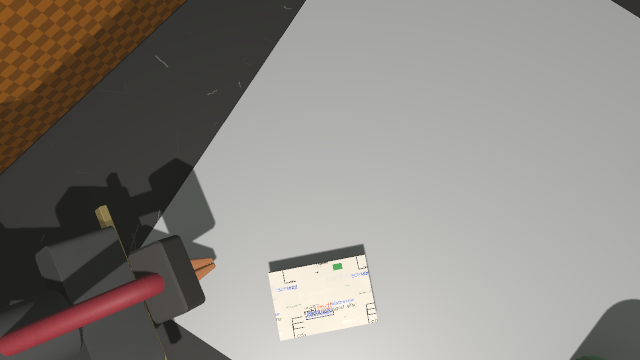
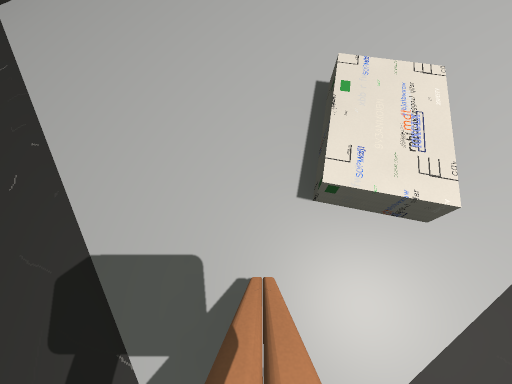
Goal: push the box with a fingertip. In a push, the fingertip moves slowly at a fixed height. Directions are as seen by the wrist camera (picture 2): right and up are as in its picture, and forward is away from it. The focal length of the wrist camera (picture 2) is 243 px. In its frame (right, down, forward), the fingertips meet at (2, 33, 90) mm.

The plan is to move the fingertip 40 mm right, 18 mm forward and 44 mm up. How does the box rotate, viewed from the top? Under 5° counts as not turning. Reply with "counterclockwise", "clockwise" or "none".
none
